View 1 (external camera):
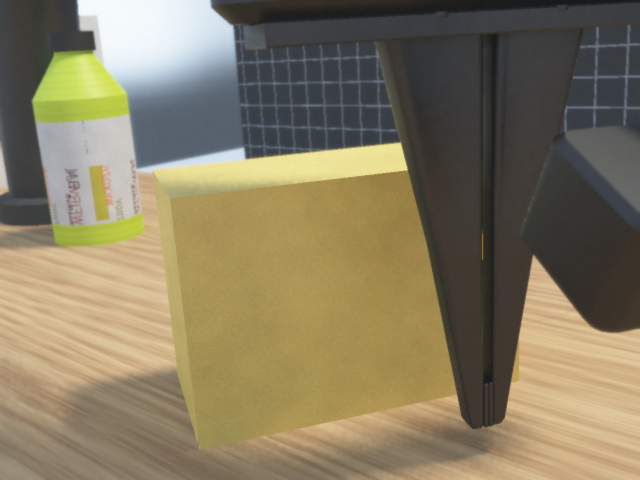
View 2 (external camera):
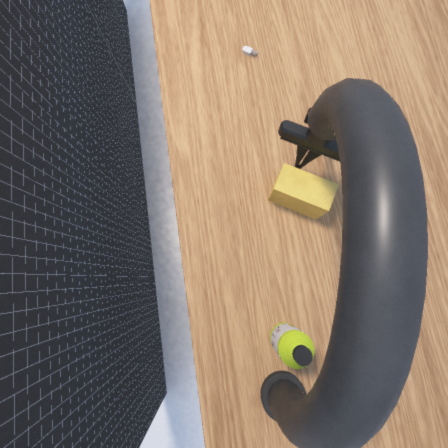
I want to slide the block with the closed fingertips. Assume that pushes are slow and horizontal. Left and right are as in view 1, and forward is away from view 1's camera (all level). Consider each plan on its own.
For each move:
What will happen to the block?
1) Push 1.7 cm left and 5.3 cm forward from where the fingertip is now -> It slides, and turns counterclockwise by about 10° (seen from above).
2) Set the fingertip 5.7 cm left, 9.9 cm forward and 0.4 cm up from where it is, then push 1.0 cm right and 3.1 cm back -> It slides along with almost no turn.
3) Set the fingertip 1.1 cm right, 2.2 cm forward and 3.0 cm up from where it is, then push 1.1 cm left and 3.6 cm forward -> It slides, and turns counterclockwise by about 15° (seen from above).
